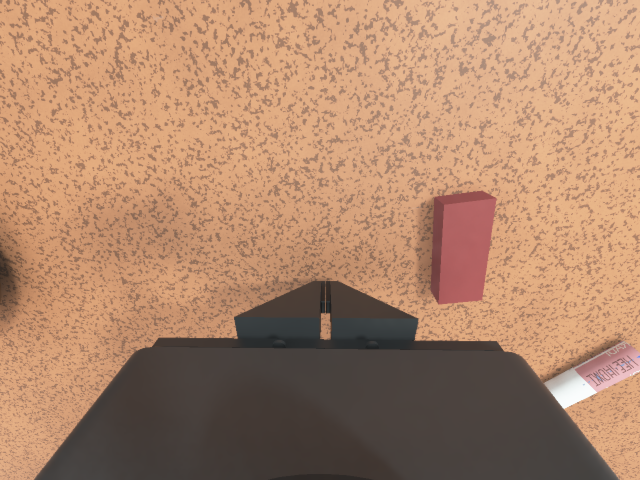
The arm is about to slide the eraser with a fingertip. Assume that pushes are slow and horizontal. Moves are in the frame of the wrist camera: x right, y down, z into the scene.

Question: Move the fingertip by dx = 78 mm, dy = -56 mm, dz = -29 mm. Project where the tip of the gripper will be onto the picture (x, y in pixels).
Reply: (501, 172)

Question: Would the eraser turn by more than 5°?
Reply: Yes

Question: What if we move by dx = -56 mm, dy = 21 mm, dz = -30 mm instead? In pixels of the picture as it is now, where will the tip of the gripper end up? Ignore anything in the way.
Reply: (200, 345)

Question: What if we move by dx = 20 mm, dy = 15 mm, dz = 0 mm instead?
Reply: (362, 313)

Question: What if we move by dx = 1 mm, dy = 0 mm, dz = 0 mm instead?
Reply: (328, 286)

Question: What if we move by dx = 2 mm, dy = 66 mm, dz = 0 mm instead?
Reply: (329, 405)
